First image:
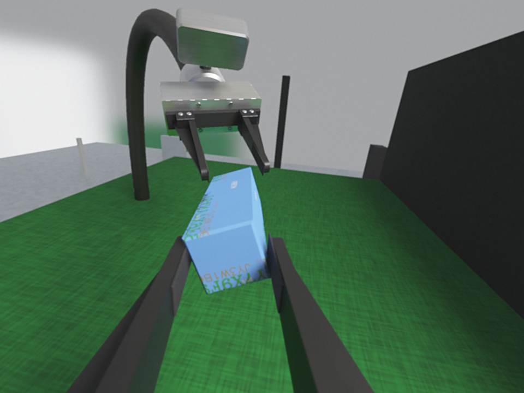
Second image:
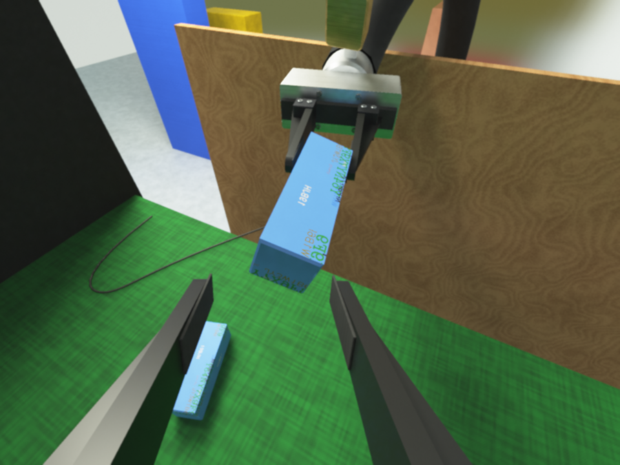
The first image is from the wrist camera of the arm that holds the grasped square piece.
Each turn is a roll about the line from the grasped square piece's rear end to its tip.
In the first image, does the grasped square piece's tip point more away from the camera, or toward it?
away
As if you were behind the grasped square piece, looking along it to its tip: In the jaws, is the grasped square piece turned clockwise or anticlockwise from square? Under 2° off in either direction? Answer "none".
anticlockwise
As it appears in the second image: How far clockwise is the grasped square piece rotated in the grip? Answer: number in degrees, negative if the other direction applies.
18.9
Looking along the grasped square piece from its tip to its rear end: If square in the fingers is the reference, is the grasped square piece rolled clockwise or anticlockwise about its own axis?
clockwise
